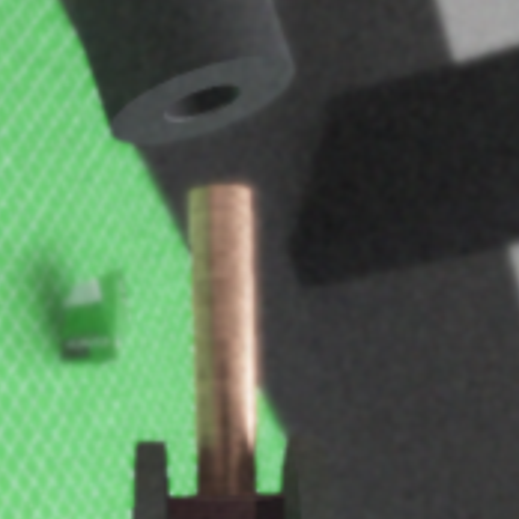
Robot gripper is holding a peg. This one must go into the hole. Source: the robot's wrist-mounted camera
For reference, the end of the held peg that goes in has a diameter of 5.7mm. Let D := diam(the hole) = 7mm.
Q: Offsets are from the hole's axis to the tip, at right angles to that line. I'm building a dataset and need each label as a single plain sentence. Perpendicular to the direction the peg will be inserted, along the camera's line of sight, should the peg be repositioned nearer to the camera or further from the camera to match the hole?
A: It should be repositioned further from the camera.

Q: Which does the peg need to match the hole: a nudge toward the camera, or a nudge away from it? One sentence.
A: It needs a nudge away from the camera.

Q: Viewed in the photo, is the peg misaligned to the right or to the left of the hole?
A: Left

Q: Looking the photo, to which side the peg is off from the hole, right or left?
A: Left

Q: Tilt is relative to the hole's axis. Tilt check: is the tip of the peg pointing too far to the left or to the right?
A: right

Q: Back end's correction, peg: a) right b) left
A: a
